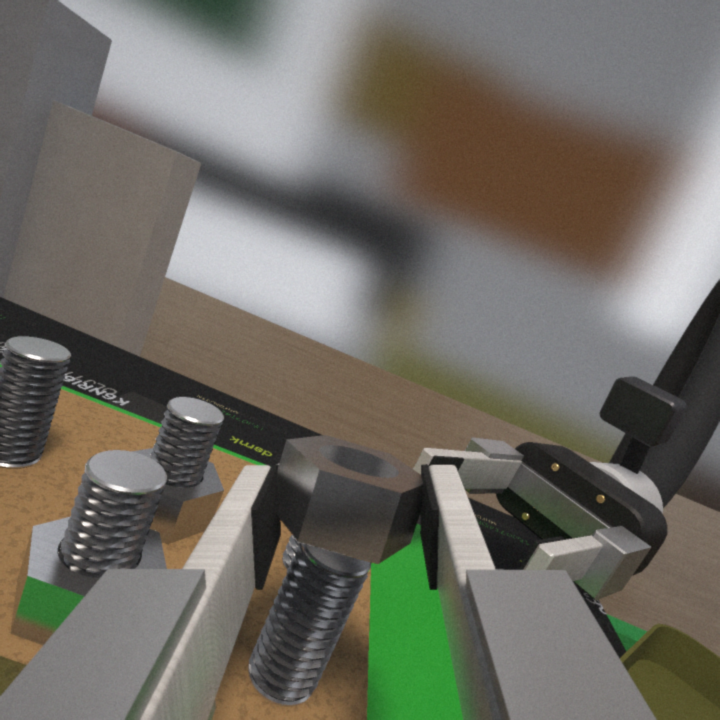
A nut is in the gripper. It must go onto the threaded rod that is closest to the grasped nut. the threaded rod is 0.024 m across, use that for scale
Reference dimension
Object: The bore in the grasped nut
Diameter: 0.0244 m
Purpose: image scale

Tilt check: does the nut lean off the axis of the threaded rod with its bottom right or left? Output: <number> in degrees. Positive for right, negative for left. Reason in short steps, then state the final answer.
Bottom at [339, 524]
20 mm back along its center line: [358, 461]
If it were straight, that would be at [364, 466]
The difference has a component of 7.5 px left
At about 3.43 px/mm, that's 7.5 / 3.43 = 2.2 mm
Its back end leans asin(2.2 / 20) = 6° that way, so its bottom points right
Answer: 6
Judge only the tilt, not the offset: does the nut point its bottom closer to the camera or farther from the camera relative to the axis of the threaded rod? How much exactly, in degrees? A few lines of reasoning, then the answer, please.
If it were straight, the nut would be seen about 62° from end-on
It's seen about 68° from end-on
Its back end leans 68 - 62 = 6° farther from the camera, so its bottom points closer to the camera
Answer: closer, 6 deg
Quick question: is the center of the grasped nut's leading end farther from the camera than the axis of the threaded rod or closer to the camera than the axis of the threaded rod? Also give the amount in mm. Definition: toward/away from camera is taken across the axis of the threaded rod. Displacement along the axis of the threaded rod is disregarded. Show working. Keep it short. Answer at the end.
Bottom at [339, 524], threaded rod at [337, 548]
Gap along the axis ≈ 9.6 mm
Pushed straight on, it lands at [327, 551]
Its miss has a component of 6.5 px closer to the camera
Scale that way ≈ 1.76 px/mm
Offset = 6.5 / 1.76 = 3.7 mm
Answer: closer, 3.7 mm
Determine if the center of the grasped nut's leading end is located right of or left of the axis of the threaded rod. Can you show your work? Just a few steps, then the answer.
Bottom at [339, 524], threaded rod at [337, 548]
Gap along the axis ≈ 9.6 mm
Pushed straight on, it lands at [327, 551]
Its miss has a component of 8.1 px left
Scale that way ≈ 3.29 px/mm
Offset = 8.1 / 3.29 = 2.5 mm
Answer: left
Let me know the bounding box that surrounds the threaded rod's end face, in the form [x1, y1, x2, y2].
[304, 527, 369, 572]
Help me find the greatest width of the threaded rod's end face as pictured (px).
71 px
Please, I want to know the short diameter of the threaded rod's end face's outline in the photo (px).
37 px
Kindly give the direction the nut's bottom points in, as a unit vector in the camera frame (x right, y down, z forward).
[-0.29, 0.95, 0.09]
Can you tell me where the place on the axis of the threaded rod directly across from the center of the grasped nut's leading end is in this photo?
[349, 522]
